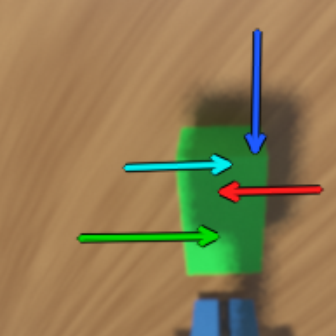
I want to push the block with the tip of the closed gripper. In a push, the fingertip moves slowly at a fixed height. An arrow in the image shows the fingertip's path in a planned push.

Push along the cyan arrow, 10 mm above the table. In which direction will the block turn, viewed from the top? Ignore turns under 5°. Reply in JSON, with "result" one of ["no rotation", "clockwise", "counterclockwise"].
{"result": "clockwise"}
